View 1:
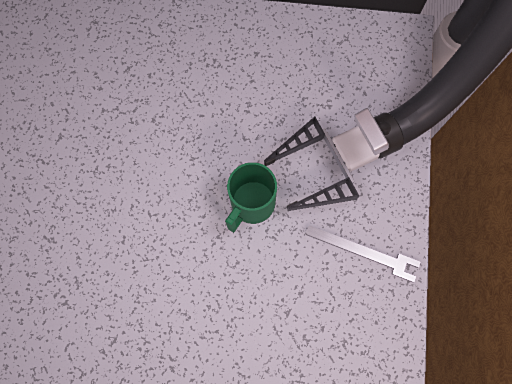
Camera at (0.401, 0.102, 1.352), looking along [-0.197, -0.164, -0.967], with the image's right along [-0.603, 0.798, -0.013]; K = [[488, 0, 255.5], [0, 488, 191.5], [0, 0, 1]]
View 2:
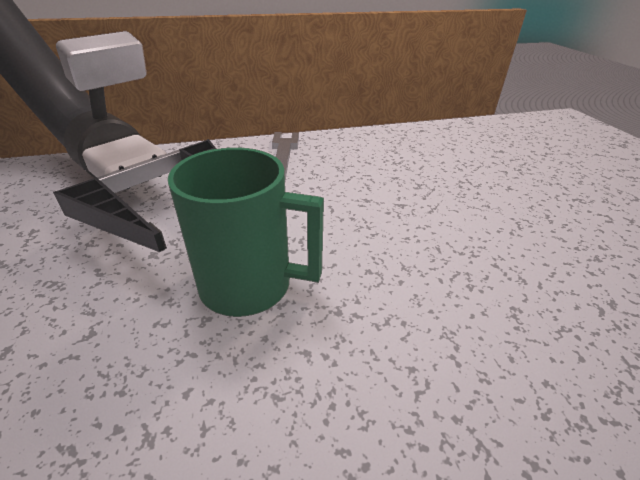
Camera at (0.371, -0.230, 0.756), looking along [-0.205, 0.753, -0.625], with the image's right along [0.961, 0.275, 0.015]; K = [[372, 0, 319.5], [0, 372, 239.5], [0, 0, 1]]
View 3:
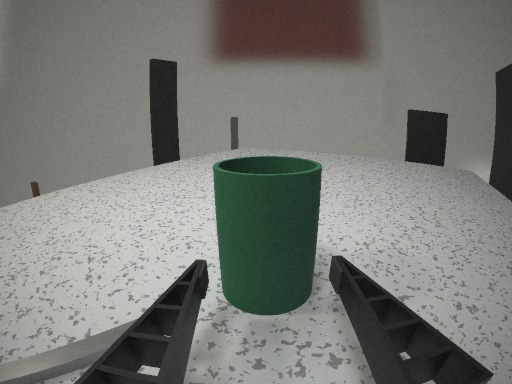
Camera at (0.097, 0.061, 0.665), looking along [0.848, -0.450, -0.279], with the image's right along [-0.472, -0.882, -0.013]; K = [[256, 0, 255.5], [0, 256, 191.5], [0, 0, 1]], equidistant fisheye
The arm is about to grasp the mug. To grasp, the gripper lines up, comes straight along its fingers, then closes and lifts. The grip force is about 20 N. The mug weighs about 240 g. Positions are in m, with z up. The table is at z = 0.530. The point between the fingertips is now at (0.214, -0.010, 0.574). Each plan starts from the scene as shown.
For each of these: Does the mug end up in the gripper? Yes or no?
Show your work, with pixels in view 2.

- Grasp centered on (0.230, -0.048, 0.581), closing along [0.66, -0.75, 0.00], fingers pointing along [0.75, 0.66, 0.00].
Open fingertips: (190, 215) and (212, 277)
Their height above the table: 0.051 m
Way in: clear.
The fingers overlap it by 0.011 m from their tips.
They meet a corner or a slope.
That's too steep for friction to hold.
Answer: No

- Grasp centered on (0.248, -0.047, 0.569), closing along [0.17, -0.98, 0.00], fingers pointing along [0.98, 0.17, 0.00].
Open fingertips: (207, 297) and (239, 227)
Their height above the table: 0.039 m
Way in: a finger hits the mug at (210, 217).
Answer: No
